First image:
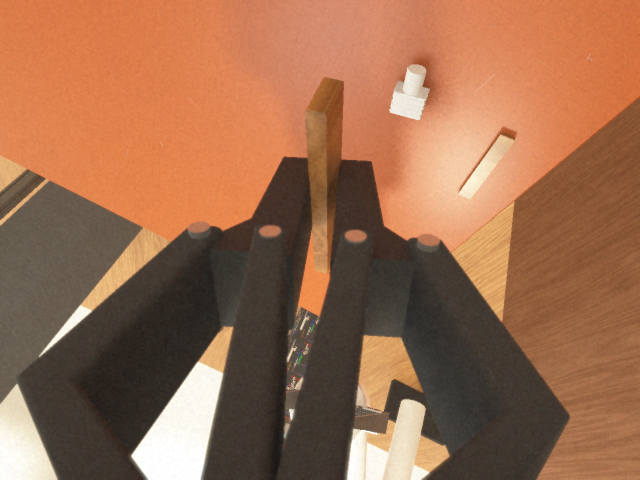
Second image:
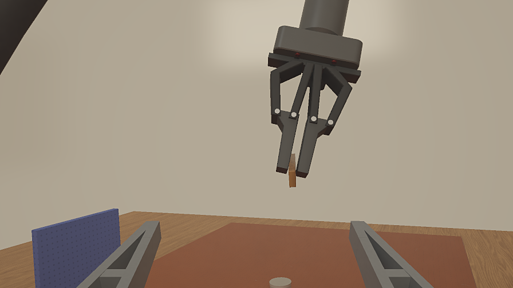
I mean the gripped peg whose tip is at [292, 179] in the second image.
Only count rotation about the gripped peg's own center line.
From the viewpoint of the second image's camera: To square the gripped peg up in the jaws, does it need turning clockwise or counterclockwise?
clockwise
